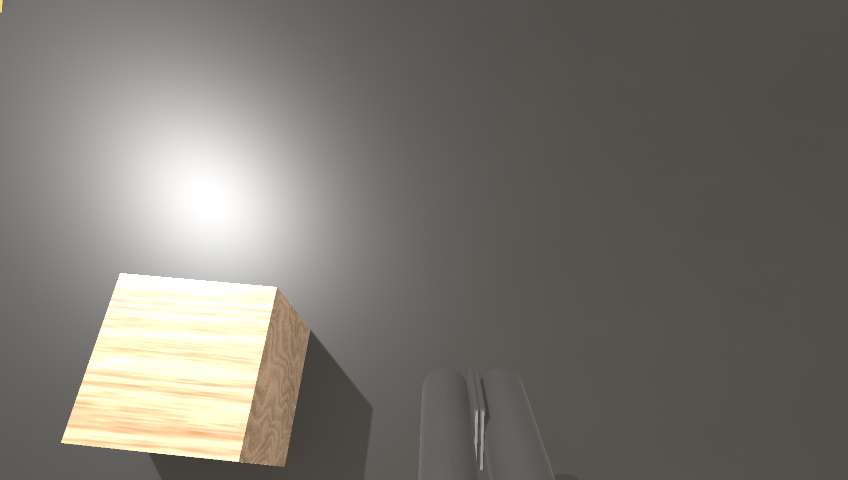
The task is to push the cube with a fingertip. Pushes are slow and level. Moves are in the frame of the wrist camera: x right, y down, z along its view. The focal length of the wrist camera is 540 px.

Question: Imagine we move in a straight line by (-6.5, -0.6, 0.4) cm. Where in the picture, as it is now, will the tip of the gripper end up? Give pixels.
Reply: (218, 366)

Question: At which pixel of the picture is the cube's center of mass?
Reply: (207, 376)

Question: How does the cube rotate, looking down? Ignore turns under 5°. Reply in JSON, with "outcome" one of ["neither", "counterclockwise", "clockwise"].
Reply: {"outcome": "neither"}

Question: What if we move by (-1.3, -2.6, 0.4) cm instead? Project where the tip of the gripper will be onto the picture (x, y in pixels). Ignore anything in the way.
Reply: (421, 290)

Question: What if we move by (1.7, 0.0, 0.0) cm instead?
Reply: (538, 394)

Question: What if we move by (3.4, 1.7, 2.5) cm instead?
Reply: (580, 428)

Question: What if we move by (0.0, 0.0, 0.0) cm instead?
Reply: (470, 394)

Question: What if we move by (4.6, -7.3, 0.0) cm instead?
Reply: (656, 104)
